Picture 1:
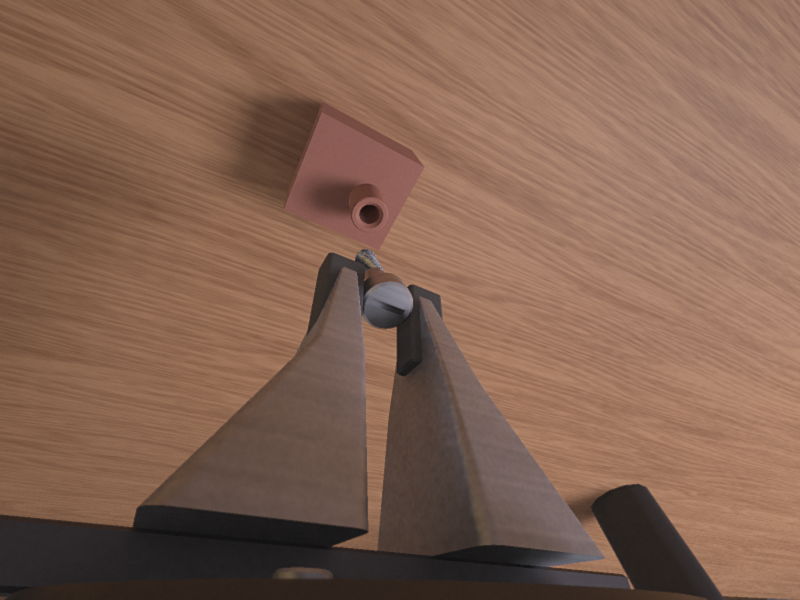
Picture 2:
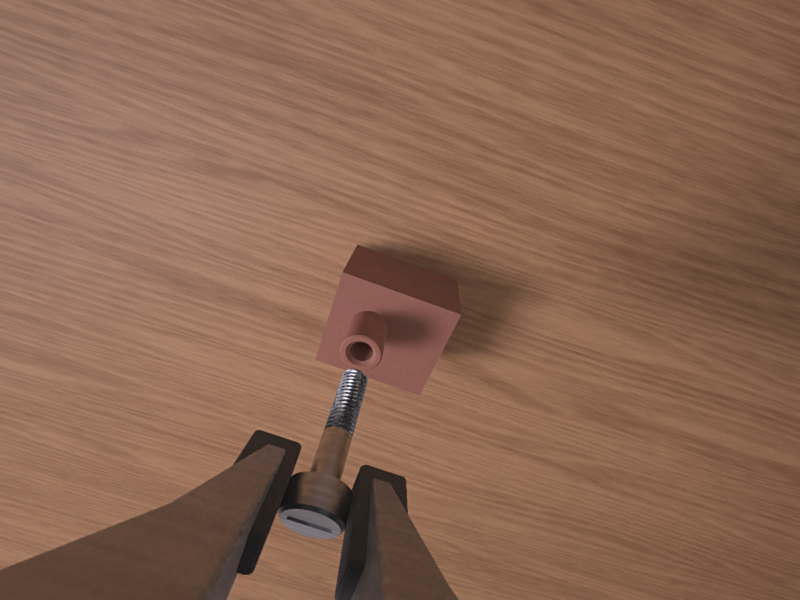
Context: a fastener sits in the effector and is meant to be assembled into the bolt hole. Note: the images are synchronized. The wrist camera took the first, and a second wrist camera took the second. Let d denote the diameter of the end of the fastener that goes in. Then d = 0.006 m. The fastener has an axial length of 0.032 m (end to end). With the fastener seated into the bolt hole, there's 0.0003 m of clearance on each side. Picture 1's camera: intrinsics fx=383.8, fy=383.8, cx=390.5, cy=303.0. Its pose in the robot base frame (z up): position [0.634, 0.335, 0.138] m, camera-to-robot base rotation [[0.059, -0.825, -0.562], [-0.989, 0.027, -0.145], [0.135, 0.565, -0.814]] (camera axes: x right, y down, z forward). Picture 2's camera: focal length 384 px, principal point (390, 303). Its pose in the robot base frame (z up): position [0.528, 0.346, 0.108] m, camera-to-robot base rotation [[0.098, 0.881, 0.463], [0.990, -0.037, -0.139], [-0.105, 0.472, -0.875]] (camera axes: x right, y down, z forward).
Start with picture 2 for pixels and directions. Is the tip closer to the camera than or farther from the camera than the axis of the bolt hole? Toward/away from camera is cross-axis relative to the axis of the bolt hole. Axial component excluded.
Closer
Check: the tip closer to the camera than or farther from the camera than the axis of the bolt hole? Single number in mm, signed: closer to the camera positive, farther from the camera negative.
6.5
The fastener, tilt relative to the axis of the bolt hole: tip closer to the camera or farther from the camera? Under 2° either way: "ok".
Closer
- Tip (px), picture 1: (365, 258)
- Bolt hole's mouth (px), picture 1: (369, 215)
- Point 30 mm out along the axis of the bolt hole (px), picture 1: (380, 260)
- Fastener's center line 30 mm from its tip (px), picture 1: (386, 303)
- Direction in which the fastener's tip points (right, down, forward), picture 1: [-0.21, -0.43, 0.88]
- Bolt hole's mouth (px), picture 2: (360, 353)
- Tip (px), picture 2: (355, 377)
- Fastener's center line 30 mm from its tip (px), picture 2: (313, 513)
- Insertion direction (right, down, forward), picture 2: [0.11, -0.47, 0.88]
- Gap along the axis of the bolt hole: 17.4 mm
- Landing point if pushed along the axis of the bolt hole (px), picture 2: (367, 335)
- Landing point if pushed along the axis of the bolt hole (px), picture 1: (360, 233)
